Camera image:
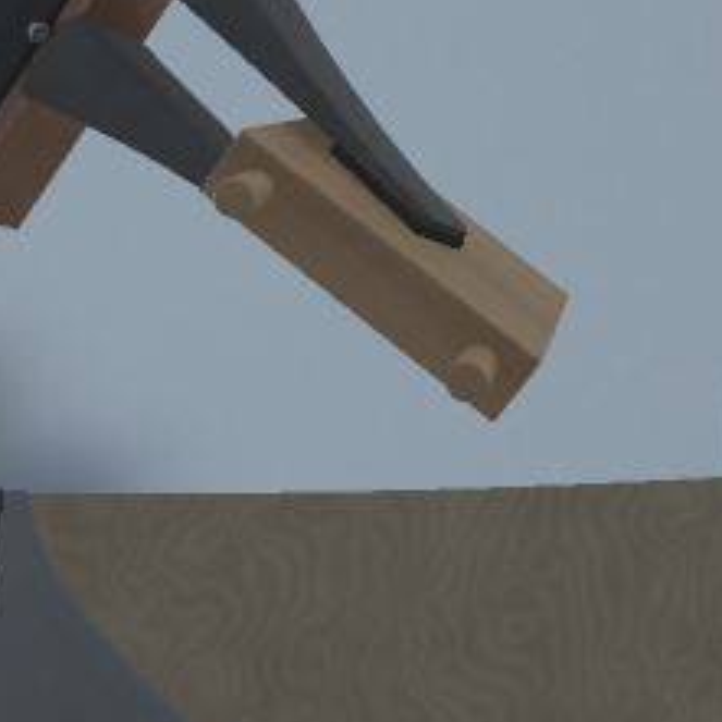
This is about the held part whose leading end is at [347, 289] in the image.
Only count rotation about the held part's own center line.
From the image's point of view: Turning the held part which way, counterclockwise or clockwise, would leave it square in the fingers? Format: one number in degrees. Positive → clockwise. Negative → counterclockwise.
0
